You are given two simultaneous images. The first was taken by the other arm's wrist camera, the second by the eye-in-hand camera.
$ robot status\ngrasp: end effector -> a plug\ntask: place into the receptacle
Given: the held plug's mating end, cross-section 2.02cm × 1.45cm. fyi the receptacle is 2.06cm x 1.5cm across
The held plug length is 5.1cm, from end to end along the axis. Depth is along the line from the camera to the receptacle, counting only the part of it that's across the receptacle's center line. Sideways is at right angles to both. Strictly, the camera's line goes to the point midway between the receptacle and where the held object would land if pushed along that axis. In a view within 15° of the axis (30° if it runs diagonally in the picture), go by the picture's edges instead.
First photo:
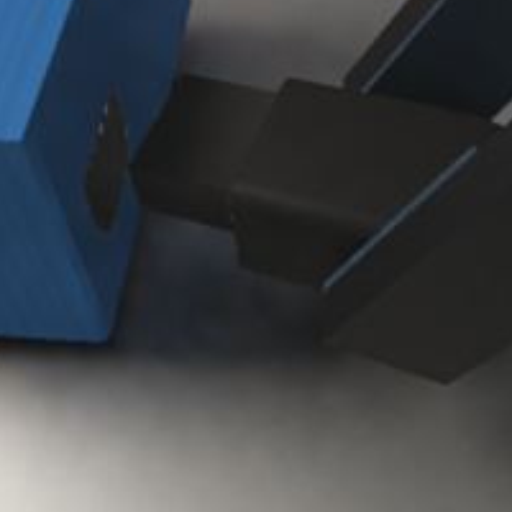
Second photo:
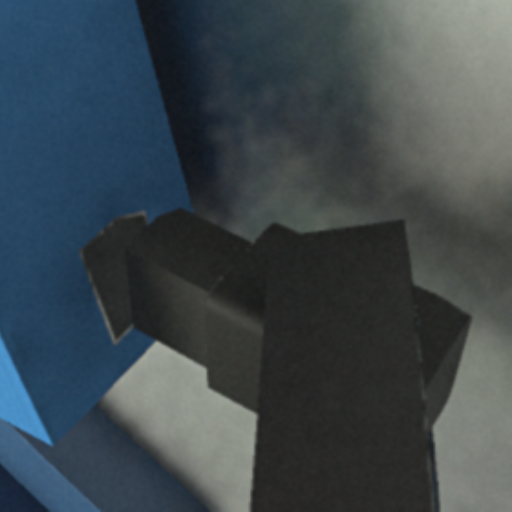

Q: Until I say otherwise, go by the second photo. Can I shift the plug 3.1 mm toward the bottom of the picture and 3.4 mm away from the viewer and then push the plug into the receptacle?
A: Not yet. Tilt the plug's tail end 9 deg toward the top of the picture and 12 deg toward the viewer, pivoting on its tip. Then make that move, and slide it straight in.
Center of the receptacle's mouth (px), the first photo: (109, 169)
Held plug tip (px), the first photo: (163, 149)
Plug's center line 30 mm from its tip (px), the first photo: (346, 193)
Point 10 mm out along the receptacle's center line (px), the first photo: (172, 171)
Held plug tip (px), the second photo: (155, 262)
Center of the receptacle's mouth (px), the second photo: (126, 271)
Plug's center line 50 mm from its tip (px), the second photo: (428, 397)
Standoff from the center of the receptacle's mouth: 7.7 mm
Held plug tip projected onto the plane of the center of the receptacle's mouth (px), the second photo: (120, 250)
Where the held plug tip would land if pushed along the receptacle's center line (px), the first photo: (116, 148)

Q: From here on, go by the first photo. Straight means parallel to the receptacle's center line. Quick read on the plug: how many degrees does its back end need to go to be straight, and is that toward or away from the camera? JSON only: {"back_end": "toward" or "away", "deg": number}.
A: {"back_end": "away", "deg": 9}

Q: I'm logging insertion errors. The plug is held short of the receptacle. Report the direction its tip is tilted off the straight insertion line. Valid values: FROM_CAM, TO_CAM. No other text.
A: FROM_CAM

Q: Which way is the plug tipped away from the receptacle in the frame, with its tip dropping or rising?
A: rising
